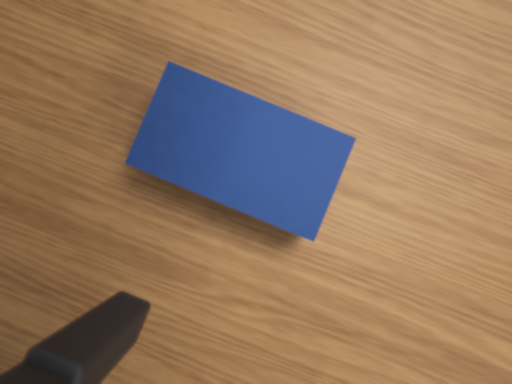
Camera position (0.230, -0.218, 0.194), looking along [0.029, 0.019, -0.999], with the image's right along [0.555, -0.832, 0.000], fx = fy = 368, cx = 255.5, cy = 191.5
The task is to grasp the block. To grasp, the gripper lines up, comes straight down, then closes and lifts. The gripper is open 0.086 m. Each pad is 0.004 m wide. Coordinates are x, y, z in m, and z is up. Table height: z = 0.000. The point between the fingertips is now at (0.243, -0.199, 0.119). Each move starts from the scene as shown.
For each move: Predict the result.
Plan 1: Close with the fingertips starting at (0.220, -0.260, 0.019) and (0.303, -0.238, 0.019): The fingers miss it, and close on air.
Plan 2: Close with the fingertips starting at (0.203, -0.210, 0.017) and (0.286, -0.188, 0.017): It's held firmly, and lifts cleanly.
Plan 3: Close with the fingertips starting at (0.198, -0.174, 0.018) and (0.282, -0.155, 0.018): It's held firmly, and lifts cleanly.
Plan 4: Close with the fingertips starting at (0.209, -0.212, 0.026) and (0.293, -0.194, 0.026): It's held firmly, and lifts cleanly.
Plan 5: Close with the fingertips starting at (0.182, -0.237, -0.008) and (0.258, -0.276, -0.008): A finger hits the table on the way in.
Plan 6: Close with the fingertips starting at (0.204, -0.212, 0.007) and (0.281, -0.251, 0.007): It slips out as the fingers close.
